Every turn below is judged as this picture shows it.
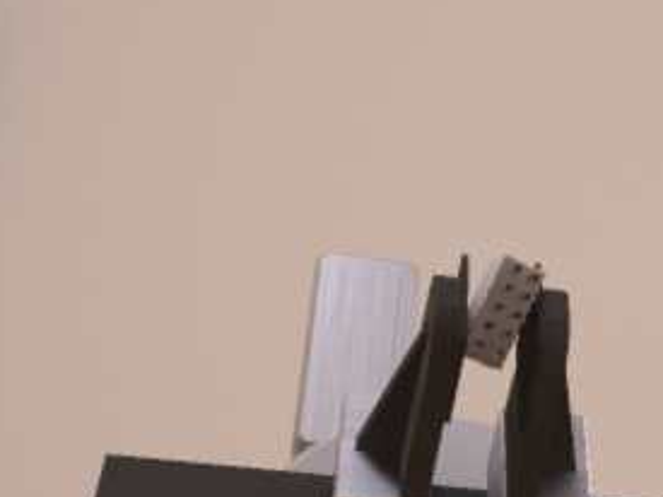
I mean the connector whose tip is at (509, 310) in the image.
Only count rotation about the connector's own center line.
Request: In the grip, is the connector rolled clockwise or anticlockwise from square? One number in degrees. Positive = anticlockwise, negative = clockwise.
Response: -19

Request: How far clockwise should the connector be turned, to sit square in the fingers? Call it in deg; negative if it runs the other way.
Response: -19

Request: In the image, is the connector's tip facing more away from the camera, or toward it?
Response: Toward
